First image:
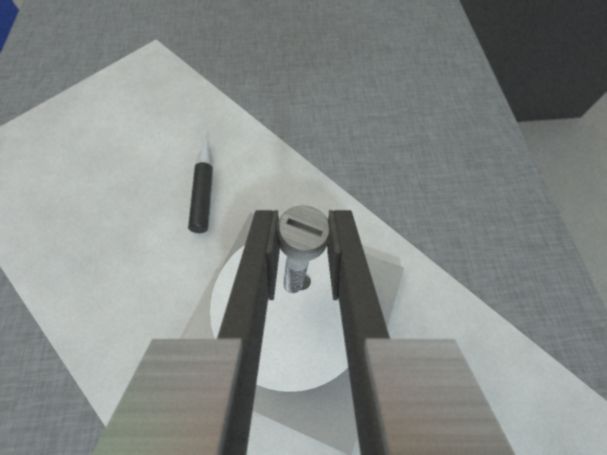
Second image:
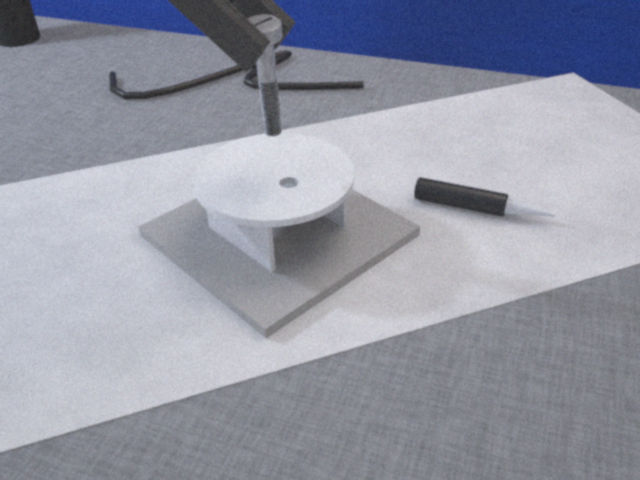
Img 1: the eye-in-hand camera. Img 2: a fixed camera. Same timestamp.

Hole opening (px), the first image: (301, 281)
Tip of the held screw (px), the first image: (292, 284)
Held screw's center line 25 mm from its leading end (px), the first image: (296, 267)
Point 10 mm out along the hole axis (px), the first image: (301, 275)
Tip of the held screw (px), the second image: (273, 132)
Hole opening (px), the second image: (288, 182)
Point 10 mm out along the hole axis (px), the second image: (287, 167)
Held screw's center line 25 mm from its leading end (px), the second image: (269, 92)
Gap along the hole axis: 27.9 mm
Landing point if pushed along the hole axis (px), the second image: (276, 174)
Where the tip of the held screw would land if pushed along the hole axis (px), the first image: (294, 298)
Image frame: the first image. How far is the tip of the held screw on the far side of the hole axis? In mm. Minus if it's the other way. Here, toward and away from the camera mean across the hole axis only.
-10.1
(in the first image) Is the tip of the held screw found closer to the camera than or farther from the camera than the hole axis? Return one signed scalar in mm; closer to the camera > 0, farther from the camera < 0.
10.1
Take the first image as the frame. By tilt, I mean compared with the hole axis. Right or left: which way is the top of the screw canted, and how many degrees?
Right, 5 degrees
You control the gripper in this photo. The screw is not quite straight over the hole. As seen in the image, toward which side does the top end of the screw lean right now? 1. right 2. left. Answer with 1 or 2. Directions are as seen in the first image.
1
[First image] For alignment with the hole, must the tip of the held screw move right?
Yes
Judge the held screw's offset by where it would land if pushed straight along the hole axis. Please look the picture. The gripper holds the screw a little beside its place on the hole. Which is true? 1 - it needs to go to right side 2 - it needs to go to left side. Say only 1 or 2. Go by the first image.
1
